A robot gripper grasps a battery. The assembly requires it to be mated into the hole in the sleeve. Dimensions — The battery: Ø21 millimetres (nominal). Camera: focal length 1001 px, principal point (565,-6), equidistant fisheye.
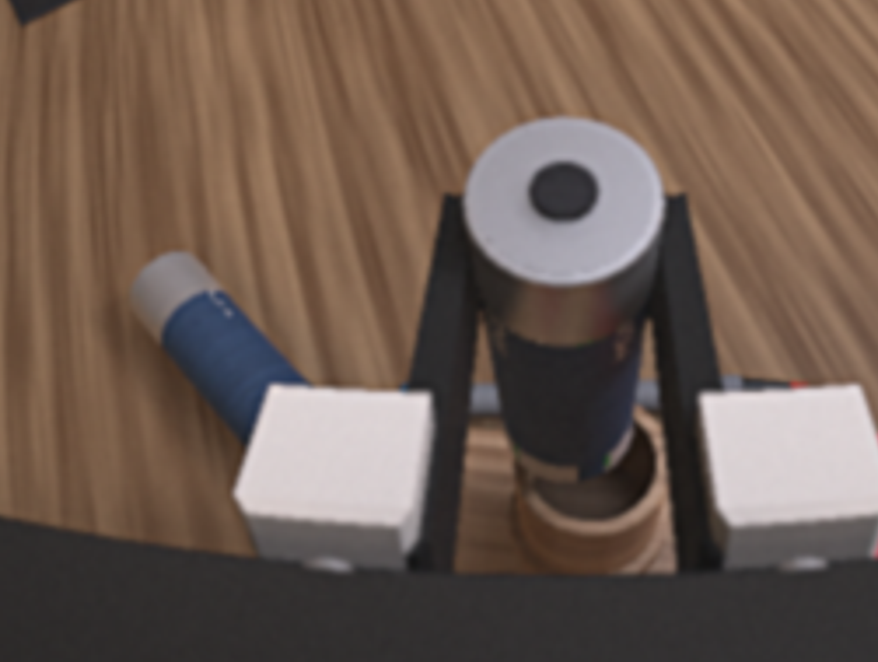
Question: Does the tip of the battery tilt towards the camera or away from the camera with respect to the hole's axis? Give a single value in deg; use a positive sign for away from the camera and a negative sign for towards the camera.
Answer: 3

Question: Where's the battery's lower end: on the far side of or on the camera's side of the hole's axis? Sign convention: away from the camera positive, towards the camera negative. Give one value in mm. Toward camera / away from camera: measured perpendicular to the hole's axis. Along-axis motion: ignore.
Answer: 5

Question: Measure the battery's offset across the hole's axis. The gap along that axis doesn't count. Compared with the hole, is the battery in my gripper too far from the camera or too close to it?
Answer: It's too far from the camera.
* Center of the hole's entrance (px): (592,461)
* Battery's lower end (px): (567,423)
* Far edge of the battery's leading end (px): (569,365)
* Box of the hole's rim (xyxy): [526, 403, 657, 522]
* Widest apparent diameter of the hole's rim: 132 px
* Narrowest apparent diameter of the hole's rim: 118 px
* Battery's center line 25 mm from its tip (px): (566,364)
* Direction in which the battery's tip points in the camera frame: [0.01, 0.70, 0.71]
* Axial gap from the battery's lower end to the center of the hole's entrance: 5 mm
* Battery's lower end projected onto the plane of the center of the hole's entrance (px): (567,433)
